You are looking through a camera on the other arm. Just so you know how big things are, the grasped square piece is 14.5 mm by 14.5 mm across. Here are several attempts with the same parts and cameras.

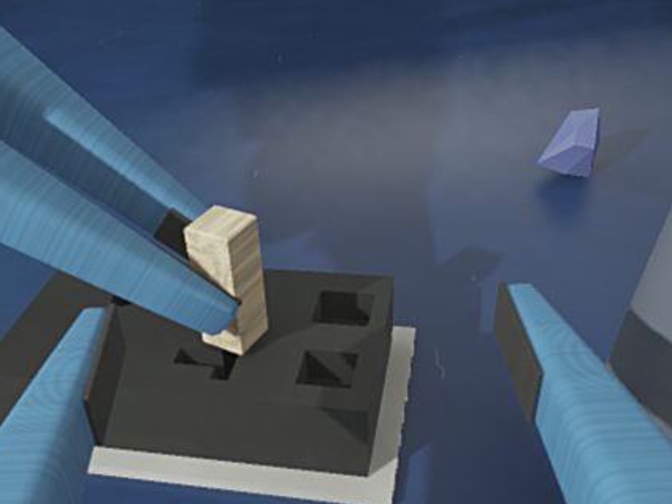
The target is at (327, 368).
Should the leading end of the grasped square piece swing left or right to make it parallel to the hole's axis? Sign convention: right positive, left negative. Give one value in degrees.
0
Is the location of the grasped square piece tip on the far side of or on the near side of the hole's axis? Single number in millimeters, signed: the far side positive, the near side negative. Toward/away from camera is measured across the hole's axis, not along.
+17.3
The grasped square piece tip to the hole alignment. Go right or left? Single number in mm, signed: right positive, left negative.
+27.0
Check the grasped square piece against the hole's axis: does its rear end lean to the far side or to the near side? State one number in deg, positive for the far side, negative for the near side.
-1

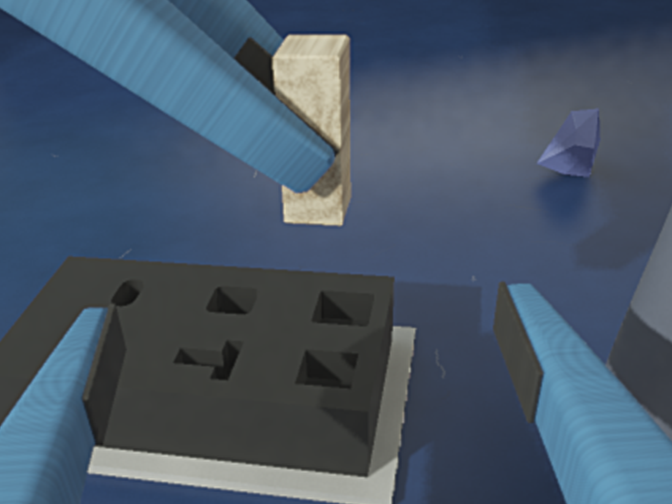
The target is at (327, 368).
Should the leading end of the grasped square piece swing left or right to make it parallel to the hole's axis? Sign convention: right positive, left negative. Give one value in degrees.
0
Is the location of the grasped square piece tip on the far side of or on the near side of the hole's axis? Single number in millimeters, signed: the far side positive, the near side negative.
+0.1
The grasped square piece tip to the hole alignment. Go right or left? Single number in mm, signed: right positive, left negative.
+0.8
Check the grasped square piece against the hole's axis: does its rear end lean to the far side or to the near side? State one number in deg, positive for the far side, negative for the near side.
0

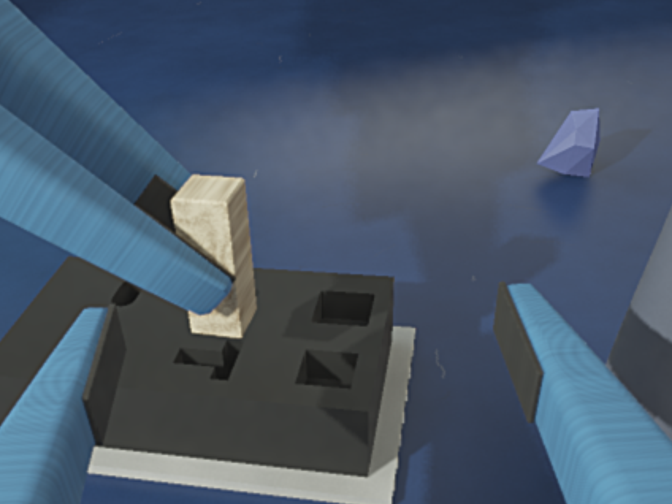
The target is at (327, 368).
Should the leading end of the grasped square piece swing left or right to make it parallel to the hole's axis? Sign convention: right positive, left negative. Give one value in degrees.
+1
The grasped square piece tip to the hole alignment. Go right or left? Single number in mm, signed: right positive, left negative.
+28.5
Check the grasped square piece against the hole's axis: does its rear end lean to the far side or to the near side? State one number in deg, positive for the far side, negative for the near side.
+1

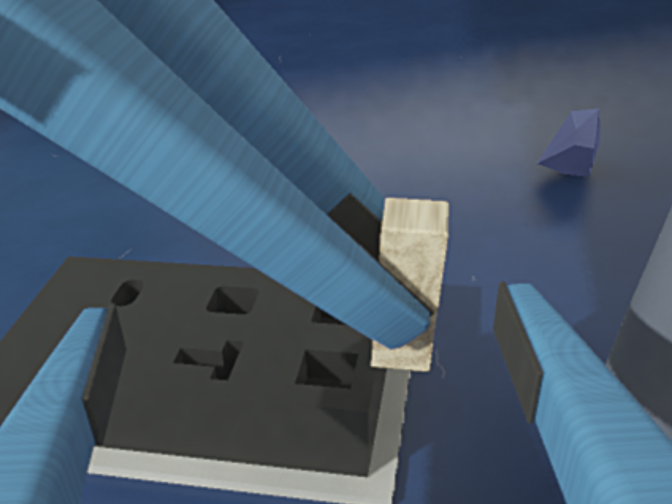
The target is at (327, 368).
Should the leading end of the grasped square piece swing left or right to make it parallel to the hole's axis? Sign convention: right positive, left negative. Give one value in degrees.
+3
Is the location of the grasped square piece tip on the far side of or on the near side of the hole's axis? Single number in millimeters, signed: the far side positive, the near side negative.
-17.1
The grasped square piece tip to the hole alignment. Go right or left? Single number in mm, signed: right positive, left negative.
-20.6
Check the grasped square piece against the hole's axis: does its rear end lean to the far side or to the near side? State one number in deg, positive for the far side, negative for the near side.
-1
